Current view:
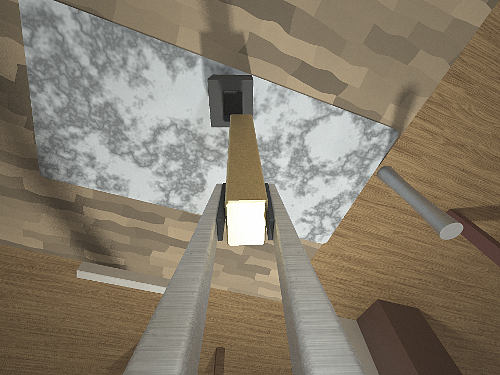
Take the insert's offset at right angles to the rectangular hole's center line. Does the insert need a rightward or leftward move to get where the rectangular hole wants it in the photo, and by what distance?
Leftward, 9.0 mm
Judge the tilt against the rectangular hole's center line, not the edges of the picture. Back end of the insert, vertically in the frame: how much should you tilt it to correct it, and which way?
4°, up
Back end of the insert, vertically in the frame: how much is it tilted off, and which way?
4°, down
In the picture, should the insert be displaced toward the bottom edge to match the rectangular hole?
No
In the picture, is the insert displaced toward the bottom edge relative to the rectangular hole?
Yes
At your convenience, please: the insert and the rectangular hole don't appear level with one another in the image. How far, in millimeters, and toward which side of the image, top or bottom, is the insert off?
Toward the bottom, 11.3 mm
